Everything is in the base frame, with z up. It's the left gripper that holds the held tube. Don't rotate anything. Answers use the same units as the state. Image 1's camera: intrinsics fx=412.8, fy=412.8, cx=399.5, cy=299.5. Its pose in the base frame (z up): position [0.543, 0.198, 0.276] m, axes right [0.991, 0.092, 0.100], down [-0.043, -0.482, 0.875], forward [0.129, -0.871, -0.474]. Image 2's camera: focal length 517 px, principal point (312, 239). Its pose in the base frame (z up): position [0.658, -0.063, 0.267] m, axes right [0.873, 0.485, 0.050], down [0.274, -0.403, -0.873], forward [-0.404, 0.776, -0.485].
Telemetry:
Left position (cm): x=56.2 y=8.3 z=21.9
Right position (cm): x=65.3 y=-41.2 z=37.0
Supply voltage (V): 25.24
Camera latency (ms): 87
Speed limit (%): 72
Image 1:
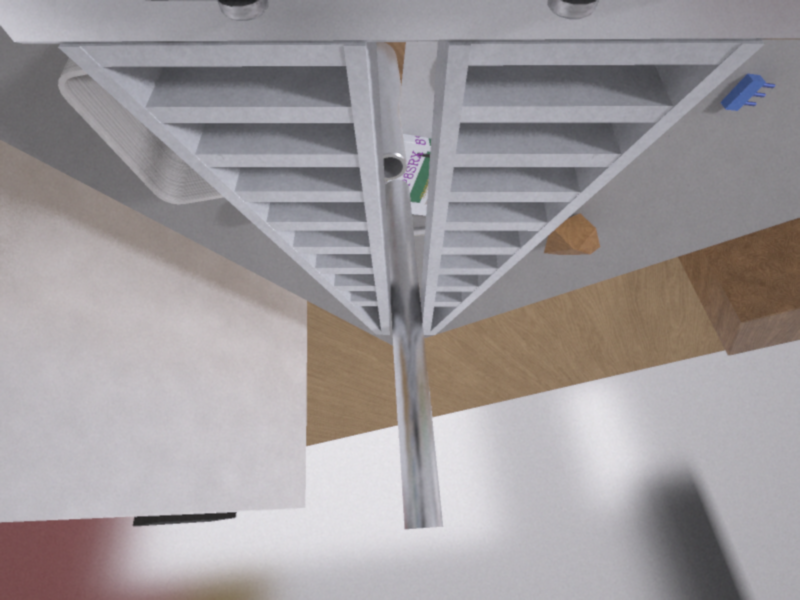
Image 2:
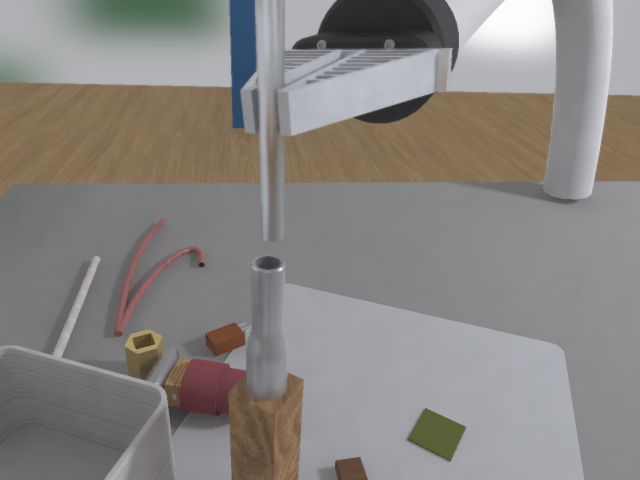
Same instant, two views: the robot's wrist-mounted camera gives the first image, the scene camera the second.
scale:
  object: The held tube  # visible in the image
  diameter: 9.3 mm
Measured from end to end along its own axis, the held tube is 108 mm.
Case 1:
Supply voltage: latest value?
25.24 V

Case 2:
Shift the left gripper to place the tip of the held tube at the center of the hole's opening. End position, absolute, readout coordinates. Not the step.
x=56.1 y=8.2 z=20.7
